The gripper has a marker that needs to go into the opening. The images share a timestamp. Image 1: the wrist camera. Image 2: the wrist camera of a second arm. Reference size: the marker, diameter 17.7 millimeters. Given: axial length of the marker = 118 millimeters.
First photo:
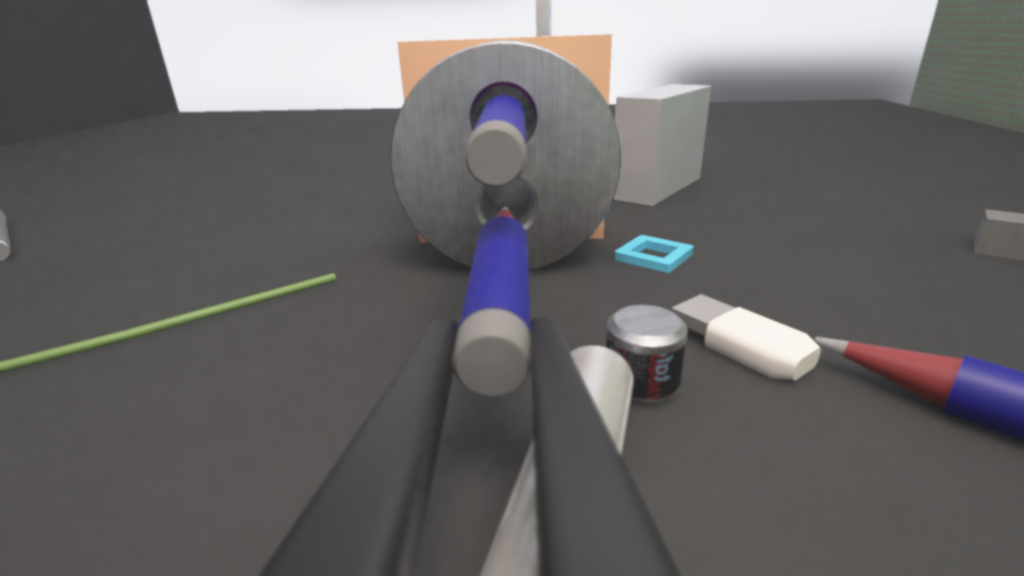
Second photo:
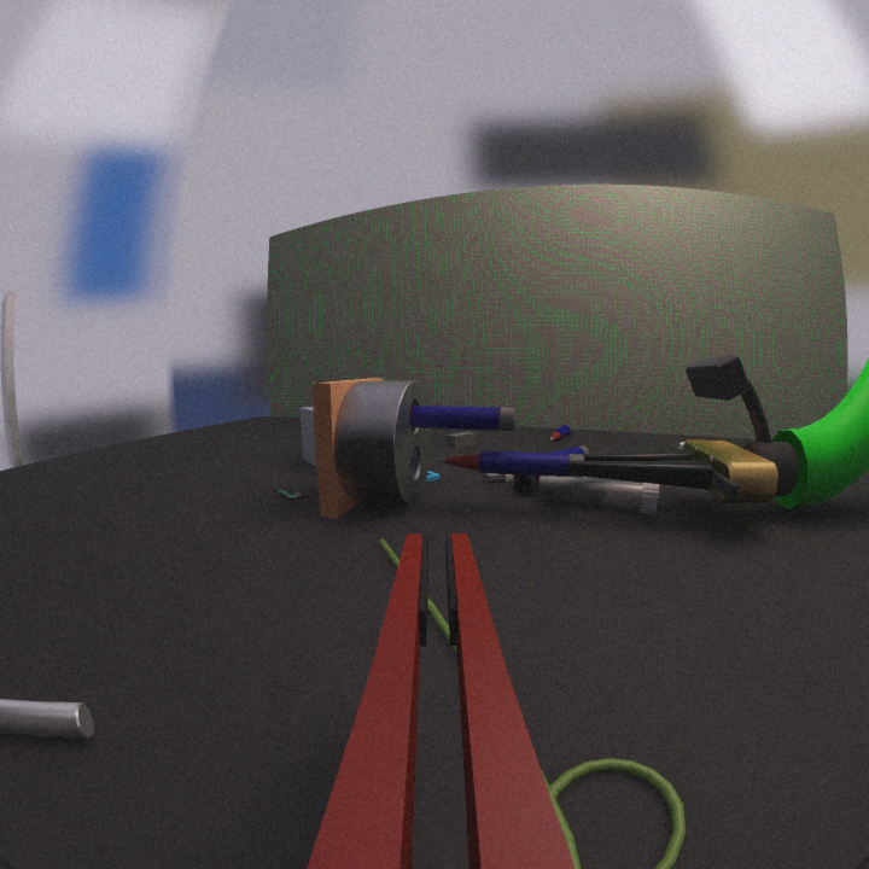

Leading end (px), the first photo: (505, 208)
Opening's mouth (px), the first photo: (506, 205)
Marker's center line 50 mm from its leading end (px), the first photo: (501, 252)
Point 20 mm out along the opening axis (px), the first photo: (505, 219)
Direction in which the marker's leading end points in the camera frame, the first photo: [0.01, -0.43, 0.90]
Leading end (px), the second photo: (435, 459)
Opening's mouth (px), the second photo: (415, 463)
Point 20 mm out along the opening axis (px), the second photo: (439, 464)
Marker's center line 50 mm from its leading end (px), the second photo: (496, 462)
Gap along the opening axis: 16 mm
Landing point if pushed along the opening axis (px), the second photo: (415, 458)
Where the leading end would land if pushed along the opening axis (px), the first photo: (506, 197)

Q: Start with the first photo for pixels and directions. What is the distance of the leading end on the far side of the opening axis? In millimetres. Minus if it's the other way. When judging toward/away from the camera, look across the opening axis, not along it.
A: -3

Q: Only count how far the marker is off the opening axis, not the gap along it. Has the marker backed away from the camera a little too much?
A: No

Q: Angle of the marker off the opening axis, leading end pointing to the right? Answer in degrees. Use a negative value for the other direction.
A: 0

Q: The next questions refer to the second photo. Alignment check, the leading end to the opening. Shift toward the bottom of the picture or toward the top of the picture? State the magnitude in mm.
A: Down, 3 mm
